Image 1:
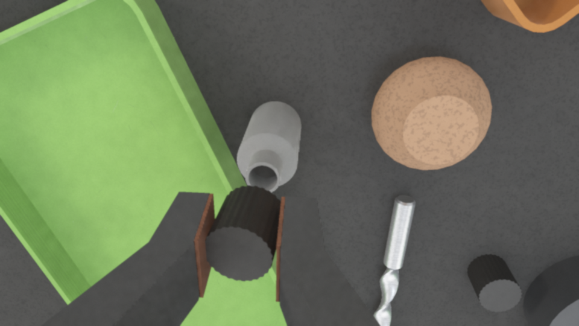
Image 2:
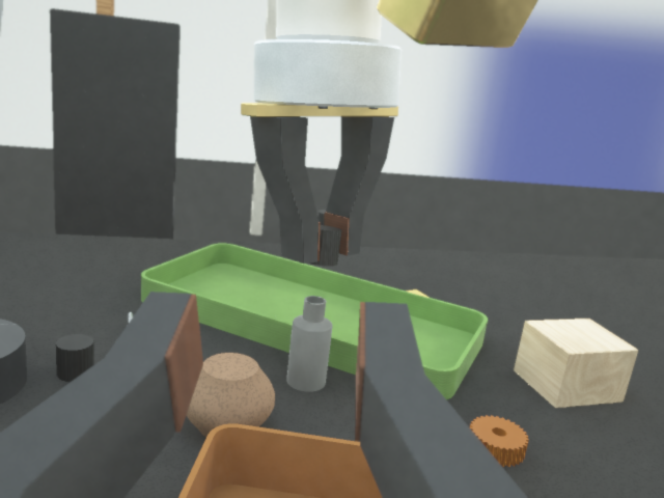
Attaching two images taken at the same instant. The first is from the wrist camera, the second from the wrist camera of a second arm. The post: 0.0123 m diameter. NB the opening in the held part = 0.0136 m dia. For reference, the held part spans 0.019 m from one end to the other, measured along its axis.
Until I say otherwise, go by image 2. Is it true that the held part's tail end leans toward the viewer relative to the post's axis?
no

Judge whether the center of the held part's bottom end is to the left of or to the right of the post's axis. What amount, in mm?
right, 0.4 mm

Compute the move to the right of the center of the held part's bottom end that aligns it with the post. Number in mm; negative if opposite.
-0.4
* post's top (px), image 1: (262, 178)
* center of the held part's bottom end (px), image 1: (253, 211)
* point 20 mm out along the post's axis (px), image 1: (255, 208)
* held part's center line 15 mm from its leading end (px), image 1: (241, 244)
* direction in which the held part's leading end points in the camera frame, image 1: [0.17, -0.50, 0.85]
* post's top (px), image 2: (315, 299)
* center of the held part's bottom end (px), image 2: (320, 262)
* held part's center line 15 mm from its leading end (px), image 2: (323, 235)
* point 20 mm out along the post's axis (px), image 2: (319, 266)
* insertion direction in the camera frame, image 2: [-0.11, 0.94, 0.31]
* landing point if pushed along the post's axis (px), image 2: (315, 300)
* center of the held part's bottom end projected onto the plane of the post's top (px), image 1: (262, 177)
